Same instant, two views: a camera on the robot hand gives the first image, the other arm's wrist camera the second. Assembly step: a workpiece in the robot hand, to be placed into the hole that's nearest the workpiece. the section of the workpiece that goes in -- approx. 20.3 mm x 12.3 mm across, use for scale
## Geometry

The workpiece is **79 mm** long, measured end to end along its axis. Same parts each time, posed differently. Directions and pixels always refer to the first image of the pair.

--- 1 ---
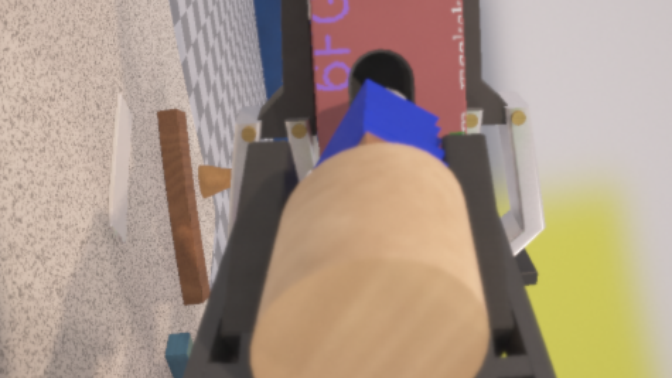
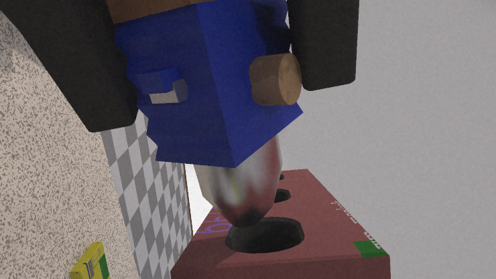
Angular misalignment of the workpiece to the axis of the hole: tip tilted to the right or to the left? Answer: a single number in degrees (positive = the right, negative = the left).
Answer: 4.6
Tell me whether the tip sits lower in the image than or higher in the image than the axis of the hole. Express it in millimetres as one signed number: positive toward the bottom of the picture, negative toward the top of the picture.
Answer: 3
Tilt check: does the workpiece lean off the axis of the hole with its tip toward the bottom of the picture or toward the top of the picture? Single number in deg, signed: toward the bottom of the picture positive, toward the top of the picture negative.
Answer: -18.1
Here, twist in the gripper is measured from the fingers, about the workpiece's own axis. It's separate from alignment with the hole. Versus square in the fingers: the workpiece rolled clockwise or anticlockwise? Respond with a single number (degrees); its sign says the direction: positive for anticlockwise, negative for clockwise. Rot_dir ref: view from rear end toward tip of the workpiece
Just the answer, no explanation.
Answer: -32.2
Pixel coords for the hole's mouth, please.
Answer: [382, 98]
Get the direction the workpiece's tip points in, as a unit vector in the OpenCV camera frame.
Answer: [-0.03, -0.50, 0.87]

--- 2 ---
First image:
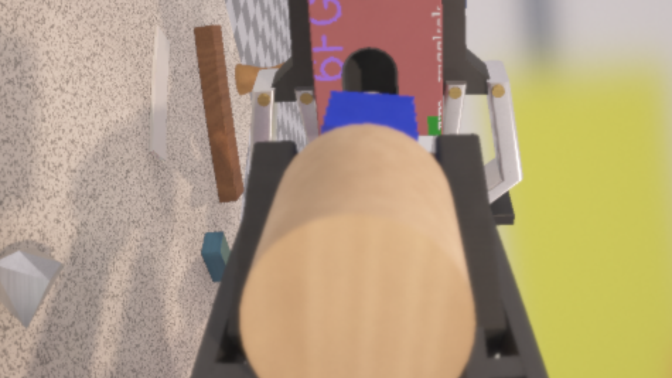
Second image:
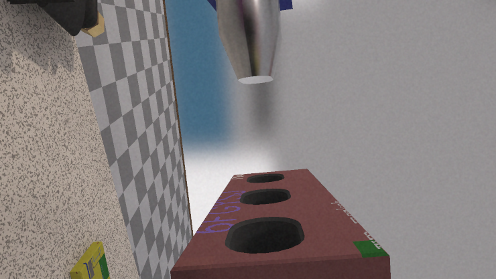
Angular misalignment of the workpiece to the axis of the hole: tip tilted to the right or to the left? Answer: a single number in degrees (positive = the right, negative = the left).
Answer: 0.0
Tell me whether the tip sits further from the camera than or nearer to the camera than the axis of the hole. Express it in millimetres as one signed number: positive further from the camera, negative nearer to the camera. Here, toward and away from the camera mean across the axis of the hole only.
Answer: -2
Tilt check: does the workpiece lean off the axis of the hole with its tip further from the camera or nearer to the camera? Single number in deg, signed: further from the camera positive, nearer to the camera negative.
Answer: 0.0
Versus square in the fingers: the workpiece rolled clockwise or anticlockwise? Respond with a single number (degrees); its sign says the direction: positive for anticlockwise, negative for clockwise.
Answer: -6.5
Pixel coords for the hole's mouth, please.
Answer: [370, 87]
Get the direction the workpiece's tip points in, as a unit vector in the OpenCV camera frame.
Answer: [-0.03, -0.42, 0.91]

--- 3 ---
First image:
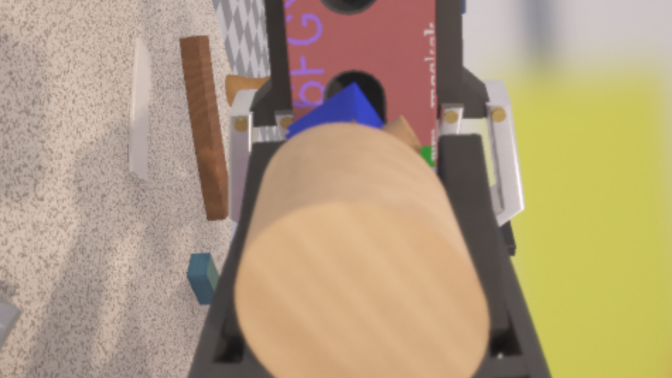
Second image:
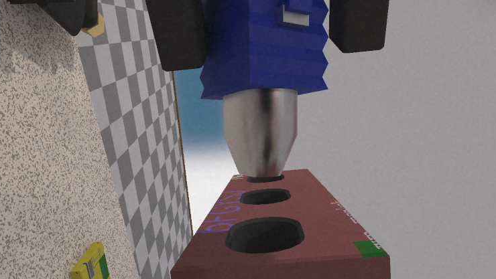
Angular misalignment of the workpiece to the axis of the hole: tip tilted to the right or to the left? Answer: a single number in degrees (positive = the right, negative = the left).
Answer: -3.9
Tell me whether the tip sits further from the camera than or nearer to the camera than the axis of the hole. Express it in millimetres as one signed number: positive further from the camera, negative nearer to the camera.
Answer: -2
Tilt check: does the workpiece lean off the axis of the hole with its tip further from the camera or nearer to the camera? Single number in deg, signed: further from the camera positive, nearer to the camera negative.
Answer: 2.6
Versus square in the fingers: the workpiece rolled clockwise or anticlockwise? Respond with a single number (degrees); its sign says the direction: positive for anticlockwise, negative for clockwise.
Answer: 30.8
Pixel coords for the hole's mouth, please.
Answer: [355, 114]
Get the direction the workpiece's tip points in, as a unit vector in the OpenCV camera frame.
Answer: [-0.10, -0.39, 0.92]

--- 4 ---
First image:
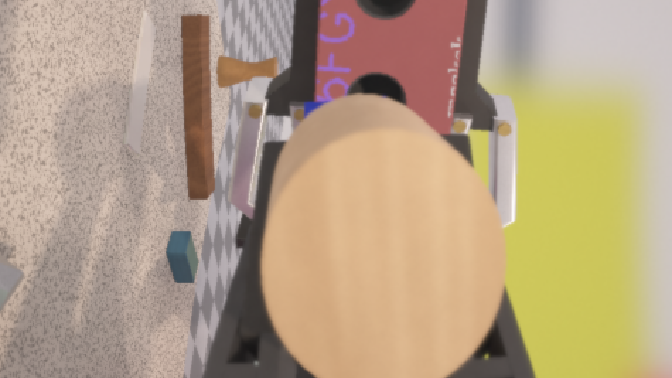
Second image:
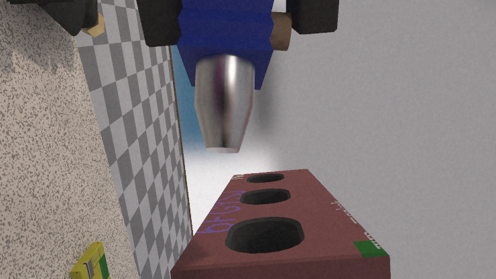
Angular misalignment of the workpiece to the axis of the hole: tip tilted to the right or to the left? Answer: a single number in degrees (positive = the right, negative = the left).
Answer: -6.2
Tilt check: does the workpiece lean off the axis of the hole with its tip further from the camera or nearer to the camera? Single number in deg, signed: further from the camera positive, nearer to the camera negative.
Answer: 10.8
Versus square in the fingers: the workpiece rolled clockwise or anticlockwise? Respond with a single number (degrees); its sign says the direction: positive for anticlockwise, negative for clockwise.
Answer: 0.7
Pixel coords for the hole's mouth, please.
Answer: [374, 115]
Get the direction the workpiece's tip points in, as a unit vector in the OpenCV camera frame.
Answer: [-0.16, -0.26, 0.95]
